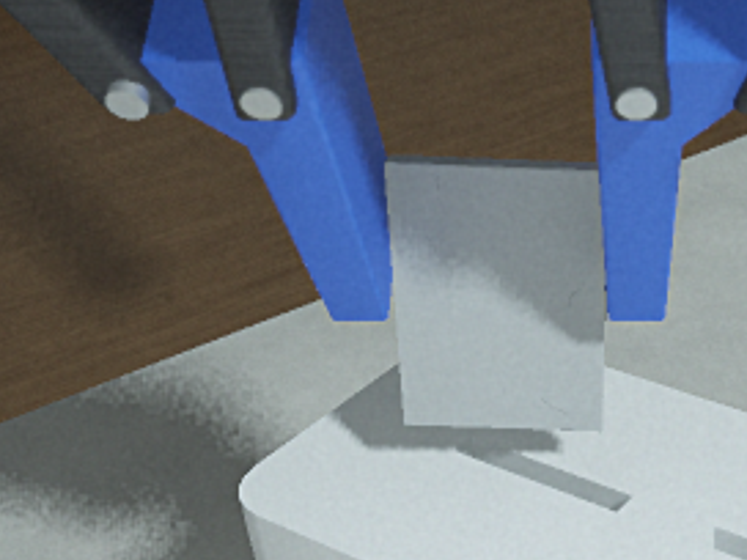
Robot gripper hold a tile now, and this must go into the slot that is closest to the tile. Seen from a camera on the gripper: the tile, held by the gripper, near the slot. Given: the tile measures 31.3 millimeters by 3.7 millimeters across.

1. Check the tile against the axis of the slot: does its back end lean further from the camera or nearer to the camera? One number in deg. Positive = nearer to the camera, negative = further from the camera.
-5

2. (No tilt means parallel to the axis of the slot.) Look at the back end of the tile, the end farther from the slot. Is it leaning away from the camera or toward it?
Away

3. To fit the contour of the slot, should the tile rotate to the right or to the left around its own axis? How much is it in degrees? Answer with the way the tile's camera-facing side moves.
31° left

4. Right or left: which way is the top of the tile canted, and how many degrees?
Right, 3 degrees

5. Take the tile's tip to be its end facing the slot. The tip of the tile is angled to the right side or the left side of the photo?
It is angled to the left side.

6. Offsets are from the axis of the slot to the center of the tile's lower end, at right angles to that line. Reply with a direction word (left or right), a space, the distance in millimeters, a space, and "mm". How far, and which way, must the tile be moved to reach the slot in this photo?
right 5.3 mm

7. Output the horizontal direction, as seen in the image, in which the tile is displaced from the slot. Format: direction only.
left
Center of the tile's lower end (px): (504, 423)
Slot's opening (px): (541, 473)
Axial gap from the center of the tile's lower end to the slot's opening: 10.7 mm
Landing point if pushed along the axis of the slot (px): (509, 476)
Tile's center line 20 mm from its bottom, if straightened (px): (494, 313)
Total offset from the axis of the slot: 5.3 mm
